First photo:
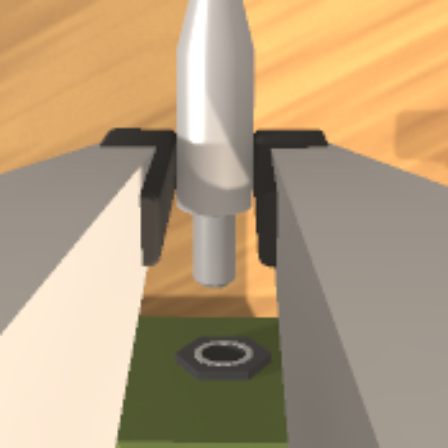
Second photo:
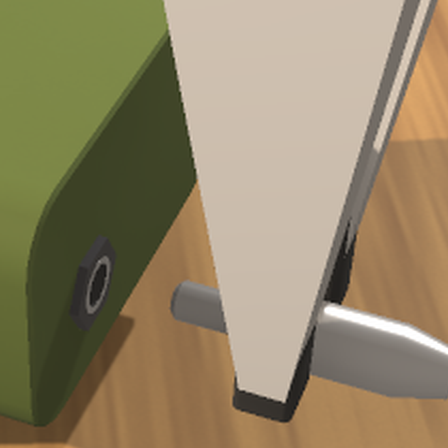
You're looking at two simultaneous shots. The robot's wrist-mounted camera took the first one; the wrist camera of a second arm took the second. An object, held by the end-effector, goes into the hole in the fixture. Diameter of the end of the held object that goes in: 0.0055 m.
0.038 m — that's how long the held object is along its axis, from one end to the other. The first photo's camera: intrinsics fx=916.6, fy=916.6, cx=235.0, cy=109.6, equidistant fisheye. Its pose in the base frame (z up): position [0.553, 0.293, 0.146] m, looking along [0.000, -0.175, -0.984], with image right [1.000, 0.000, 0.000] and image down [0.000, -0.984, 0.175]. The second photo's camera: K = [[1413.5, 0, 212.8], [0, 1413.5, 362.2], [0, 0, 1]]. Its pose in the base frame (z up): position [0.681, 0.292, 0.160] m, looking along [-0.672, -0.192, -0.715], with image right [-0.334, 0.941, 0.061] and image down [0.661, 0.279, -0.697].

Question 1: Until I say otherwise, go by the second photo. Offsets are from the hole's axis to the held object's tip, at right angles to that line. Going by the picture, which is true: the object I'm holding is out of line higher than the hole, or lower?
higher

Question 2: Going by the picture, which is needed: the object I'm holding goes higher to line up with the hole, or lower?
lower

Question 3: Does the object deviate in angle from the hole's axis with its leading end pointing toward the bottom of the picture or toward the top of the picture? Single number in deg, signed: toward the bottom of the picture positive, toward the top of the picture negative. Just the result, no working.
1

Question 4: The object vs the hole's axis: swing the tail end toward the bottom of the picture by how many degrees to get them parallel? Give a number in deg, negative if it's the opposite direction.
1

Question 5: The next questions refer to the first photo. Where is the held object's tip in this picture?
(214, 282)

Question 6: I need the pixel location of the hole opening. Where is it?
(223, 353)

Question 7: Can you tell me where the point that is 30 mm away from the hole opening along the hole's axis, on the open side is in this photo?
(222, 140)

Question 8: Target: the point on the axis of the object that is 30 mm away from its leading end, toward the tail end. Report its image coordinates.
(215, 59)

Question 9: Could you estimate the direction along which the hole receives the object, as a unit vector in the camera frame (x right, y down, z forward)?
[0.00, 0.98, 0.18]

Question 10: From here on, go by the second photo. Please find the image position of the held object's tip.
(175, 298)

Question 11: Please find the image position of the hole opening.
(97, 285)

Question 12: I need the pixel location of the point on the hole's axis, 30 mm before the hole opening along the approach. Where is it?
(310, 346)

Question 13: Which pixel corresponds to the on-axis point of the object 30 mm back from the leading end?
(392, 358)

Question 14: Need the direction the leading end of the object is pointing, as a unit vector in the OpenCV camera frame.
[-0.94, -0.27, 0.22]

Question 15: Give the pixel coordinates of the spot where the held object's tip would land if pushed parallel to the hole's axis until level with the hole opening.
(101, 277)

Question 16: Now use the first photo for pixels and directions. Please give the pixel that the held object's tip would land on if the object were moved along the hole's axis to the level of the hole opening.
(215, 354)
